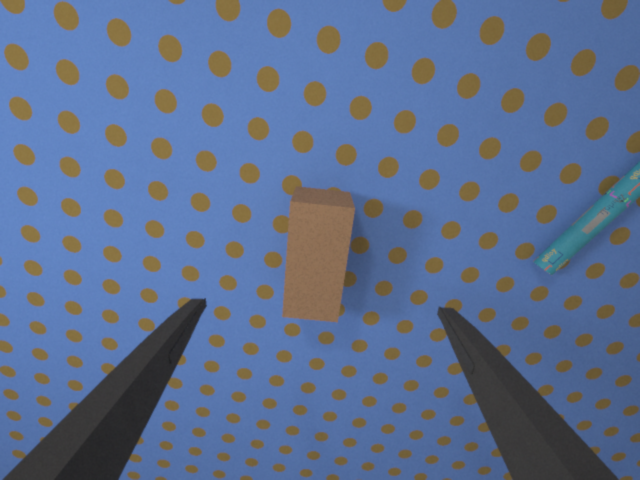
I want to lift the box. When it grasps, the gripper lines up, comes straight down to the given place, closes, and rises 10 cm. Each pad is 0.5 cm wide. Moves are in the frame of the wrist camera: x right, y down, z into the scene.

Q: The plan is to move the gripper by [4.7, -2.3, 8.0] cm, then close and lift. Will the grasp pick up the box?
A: No.

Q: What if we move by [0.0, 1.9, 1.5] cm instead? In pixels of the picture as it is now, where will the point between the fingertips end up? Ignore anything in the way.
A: [321, 335]

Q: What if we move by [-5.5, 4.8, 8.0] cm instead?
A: [246, 348]

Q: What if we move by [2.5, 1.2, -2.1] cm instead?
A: [385, 346]

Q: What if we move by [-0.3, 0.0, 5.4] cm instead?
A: [316, 288]
